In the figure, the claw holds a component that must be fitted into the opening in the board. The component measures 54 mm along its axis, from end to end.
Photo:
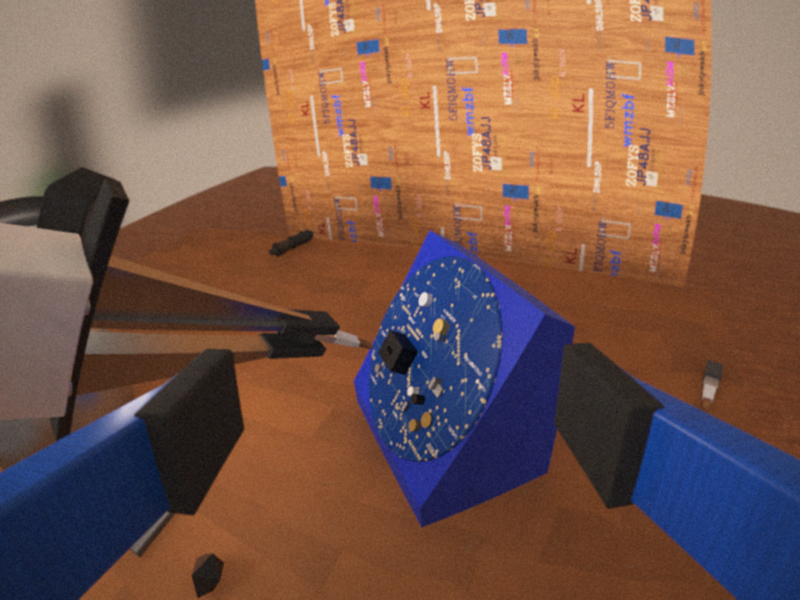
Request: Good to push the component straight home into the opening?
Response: Yes. It's lined up and straight, so slide it straight in.
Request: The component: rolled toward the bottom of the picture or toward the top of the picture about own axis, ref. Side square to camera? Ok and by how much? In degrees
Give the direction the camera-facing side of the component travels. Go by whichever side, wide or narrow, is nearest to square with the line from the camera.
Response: Unclear from this view: somewhere between 2 deg up and 39 deg down. I'd look again from closer, or from another side.
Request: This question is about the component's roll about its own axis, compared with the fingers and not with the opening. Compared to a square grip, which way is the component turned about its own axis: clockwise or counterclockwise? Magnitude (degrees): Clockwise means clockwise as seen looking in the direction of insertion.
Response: Hard to tell from this view: probably between 20 deg clockwise and 21 deg counterclockwise. A closer look or another angle would help.
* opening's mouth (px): (389, 350)
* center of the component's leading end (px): (371, 345)
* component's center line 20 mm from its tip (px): (338, 337)
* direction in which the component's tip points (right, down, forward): [0.82, 0.27, 0.50]
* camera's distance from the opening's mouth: 24.5 cm
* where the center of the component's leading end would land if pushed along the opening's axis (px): (389, 350)
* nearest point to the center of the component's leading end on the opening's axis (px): (372, 345)
